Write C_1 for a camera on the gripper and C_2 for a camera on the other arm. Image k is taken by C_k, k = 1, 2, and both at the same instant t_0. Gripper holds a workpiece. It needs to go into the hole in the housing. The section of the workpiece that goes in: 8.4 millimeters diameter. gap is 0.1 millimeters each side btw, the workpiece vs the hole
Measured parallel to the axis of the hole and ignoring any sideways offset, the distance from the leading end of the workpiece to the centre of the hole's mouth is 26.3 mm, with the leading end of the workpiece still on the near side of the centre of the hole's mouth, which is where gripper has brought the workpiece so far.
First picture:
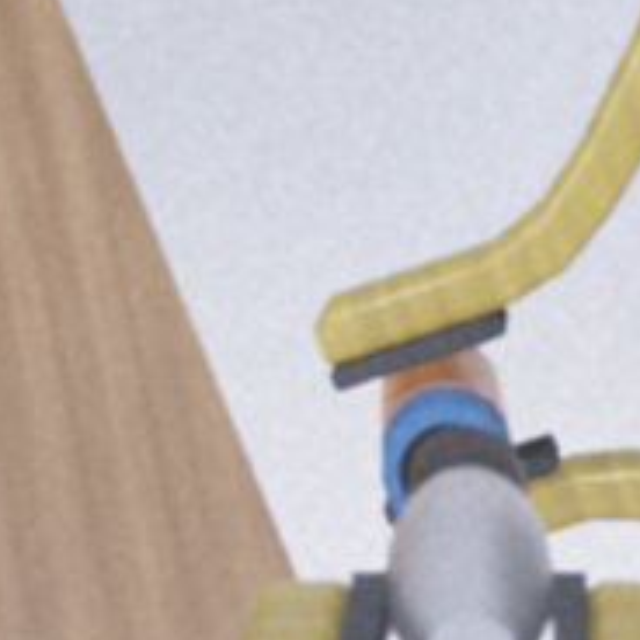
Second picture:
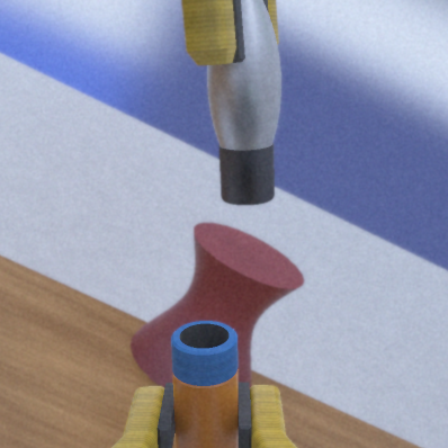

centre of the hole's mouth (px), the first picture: [449, 471]
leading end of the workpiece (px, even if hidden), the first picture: [466, 477]
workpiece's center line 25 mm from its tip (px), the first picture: [470, 624]
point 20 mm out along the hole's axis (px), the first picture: [458, 553]
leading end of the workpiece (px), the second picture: [247, 198]
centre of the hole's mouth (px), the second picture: [204, 335]
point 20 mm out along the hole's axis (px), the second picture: [201, 228]
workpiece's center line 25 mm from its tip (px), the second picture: [242, 31]
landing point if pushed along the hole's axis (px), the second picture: [247, 344]
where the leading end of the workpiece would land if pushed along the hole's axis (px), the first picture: [453, 379]

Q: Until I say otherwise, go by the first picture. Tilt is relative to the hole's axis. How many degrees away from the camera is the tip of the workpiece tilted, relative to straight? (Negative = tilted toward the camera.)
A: -2°

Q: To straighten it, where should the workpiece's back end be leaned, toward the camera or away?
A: It should be leaned toward the camera.

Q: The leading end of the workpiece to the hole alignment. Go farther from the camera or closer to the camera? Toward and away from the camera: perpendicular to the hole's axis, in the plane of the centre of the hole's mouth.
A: farther

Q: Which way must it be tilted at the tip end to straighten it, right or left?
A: left

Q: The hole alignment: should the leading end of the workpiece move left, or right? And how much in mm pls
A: left, 1.3 mm

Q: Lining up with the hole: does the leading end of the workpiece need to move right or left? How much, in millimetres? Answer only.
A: left, 1.3 mm
